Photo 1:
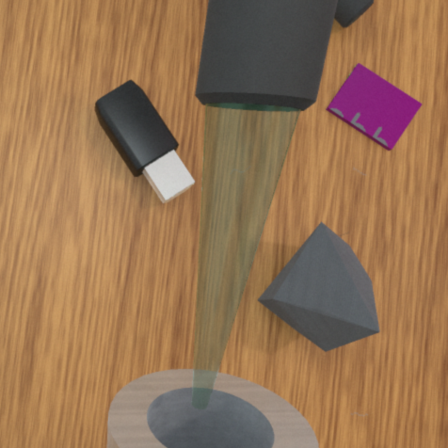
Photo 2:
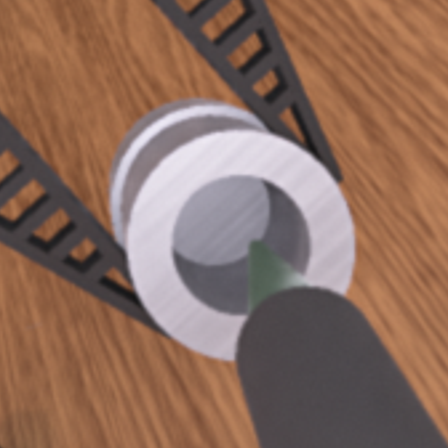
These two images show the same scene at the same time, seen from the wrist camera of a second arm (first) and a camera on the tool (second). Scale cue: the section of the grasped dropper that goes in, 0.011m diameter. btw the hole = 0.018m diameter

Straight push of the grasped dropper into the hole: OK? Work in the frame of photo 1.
No. Tilt the grasped dropper's back end 2 deg left and 5 deg toward the camera, pivoting on its leading end. Then slide it straight in.

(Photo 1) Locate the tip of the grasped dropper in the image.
[199, 405]

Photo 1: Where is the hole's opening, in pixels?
[208, 422]

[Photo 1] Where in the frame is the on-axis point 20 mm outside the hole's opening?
[225, 296]

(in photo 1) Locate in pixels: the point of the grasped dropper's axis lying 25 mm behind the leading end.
[228, 238]

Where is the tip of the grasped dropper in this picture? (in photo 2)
[256, 247]

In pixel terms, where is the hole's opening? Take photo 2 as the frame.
[241, 244]

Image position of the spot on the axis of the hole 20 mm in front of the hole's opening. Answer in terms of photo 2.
[259, 269]

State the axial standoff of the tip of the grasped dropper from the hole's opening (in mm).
2.1

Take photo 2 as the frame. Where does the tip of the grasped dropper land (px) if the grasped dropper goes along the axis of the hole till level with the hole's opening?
[254, 245]

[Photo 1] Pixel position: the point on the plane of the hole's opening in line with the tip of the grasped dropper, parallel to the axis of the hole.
[197, 417]
